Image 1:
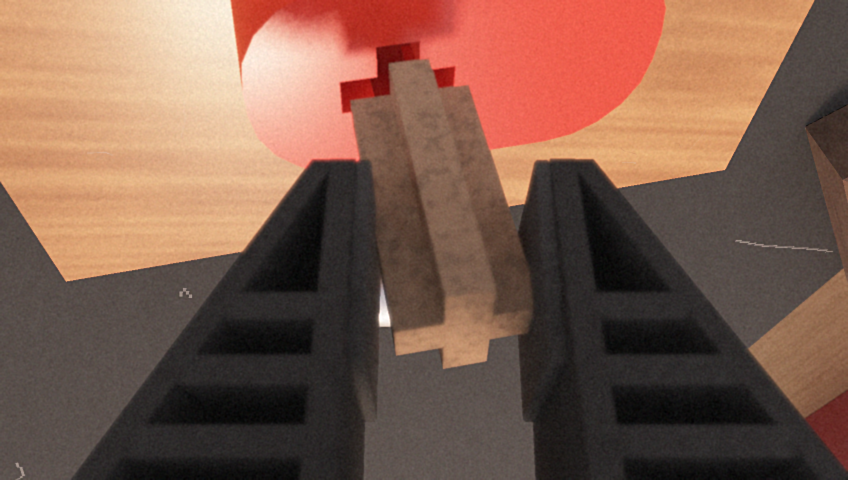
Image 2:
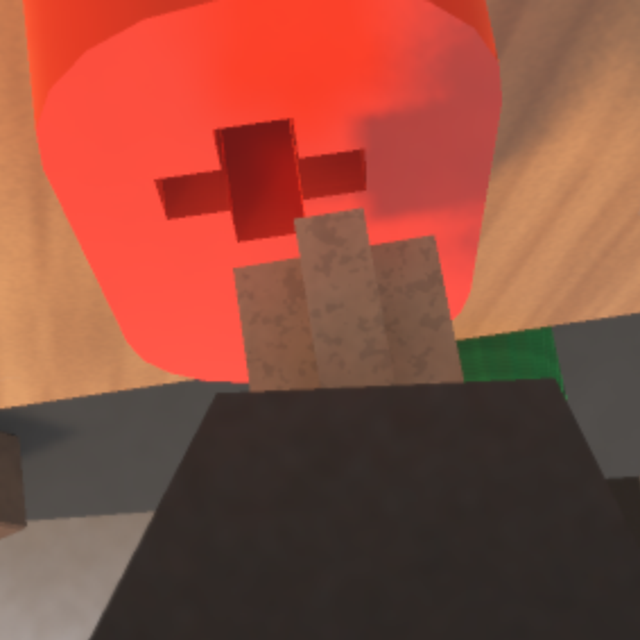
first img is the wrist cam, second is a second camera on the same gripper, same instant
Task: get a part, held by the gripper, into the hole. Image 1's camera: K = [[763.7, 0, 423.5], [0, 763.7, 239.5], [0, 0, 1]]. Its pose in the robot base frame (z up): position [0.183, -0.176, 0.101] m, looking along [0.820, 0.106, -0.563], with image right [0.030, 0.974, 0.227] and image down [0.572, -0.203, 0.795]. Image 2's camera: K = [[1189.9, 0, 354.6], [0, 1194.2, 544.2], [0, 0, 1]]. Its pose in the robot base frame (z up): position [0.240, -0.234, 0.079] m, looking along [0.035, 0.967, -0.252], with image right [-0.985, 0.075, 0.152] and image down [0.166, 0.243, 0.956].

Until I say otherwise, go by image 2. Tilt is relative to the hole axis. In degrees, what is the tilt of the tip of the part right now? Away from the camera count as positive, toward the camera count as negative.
+2°
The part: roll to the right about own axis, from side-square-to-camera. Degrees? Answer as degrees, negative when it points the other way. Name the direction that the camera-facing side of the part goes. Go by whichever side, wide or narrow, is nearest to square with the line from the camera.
1
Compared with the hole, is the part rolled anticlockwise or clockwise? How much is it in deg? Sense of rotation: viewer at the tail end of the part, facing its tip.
Anticlockwise, 2°
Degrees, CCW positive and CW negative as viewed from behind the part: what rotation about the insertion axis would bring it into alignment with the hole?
-2°
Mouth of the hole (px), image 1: (398, 90)
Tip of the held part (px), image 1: (410, 106)
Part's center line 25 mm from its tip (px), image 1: (461, 308)
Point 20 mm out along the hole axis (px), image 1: (439, 227)
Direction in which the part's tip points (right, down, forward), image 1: [-0.19, -0.80, 0.57]
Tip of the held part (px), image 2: (335, 268)
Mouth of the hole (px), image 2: (263, 185)
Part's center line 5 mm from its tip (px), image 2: (348, 340)
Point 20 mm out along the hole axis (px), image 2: (307, 481)
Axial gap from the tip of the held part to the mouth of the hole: 7 mm
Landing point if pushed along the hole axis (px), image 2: (320, 176)
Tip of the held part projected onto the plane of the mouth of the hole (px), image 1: (397, 65)
